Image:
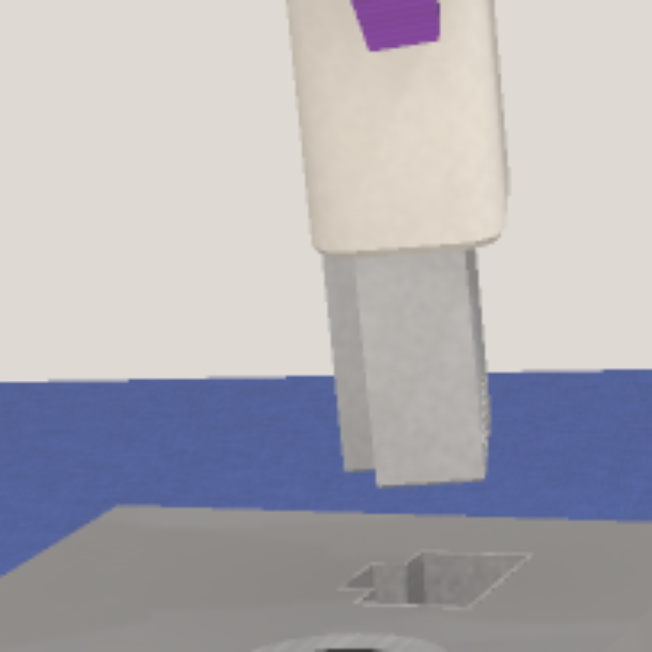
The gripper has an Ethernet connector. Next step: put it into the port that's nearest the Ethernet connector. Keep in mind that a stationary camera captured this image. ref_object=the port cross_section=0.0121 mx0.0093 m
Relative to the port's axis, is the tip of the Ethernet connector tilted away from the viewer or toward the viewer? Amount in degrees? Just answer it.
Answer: away, 6°

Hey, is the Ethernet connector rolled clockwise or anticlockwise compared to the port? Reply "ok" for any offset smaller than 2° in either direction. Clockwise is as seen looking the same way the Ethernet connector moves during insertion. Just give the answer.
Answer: anticlockwise

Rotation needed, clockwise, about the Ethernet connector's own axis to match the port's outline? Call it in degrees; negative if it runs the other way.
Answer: 16

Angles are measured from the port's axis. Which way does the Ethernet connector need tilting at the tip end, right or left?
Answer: Left

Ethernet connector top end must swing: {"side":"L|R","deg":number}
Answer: {"side":"R","deg":2}
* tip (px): (435, 454)
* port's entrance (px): (444, 579)
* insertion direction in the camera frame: [0.06, 0.97, 0.25]
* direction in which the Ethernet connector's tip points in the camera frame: [0.10, 0.93, 0.35]
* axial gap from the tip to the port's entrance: 8.0 mm
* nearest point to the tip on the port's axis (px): (437, 454)
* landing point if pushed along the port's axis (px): (442, 579)
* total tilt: 6°
